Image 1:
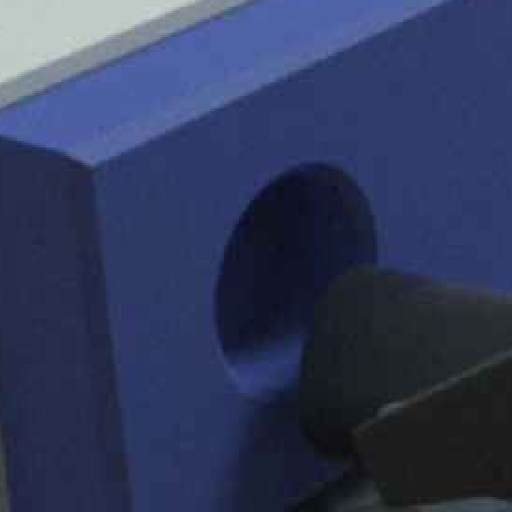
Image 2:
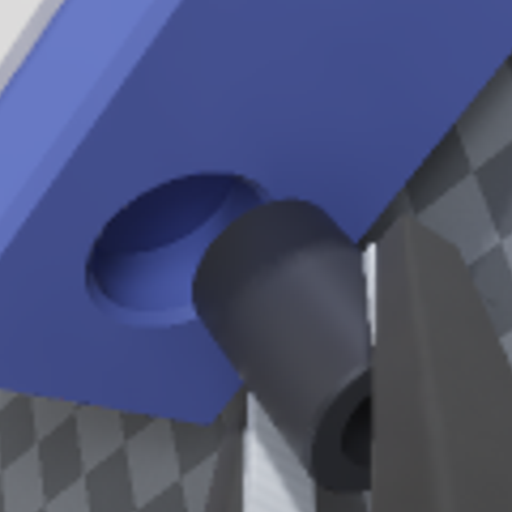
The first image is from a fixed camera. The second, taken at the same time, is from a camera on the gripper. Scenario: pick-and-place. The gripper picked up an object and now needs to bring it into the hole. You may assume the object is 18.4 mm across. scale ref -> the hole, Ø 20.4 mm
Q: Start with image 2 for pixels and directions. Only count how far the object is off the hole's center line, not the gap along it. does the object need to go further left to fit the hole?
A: yes
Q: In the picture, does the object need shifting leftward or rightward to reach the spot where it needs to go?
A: It needs shifting leftward.
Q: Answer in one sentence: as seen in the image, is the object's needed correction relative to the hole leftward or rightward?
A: Its needed correction is leftward.
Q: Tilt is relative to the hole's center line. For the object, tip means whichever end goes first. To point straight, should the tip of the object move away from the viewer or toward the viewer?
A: toward
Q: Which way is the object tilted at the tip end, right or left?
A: Left
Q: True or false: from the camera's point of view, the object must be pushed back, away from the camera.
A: False
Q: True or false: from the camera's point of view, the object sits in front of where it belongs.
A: False
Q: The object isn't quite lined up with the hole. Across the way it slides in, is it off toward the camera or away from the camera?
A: away
